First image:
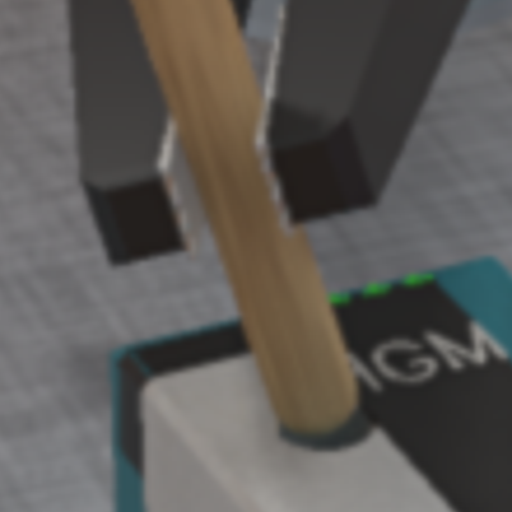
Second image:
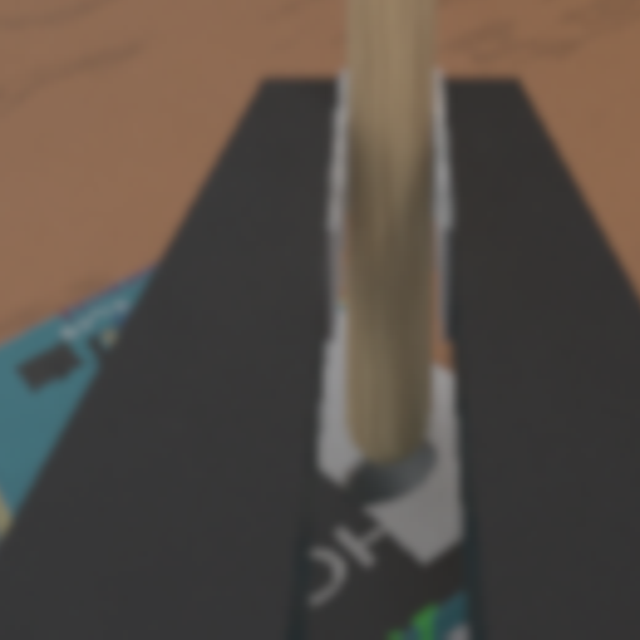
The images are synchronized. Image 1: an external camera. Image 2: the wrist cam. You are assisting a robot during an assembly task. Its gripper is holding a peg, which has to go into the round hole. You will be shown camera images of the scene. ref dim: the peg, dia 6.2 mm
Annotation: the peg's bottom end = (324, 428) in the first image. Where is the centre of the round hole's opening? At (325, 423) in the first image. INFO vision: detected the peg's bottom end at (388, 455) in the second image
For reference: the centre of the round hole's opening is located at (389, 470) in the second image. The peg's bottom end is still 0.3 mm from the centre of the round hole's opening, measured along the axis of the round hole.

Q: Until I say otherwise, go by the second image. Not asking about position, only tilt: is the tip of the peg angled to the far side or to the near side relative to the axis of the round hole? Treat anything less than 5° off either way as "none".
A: Far side
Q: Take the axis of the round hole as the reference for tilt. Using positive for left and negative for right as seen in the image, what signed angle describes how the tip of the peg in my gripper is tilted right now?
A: 15.7°
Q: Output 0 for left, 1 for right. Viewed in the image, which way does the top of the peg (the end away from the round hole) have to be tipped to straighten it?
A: 0
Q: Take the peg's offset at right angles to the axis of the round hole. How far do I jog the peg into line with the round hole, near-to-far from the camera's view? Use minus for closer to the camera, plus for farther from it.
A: -1 mm
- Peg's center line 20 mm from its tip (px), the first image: (240, 178)
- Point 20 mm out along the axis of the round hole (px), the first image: (324, 175)
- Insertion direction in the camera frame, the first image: [-0.02, 0.80, 0.59]
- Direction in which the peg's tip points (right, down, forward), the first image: [0.26, 0.82, 0.51]
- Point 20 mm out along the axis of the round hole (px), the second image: (310, 189)
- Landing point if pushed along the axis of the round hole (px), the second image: (389, 460)
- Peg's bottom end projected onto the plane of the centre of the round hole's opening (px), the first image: (324, 432)
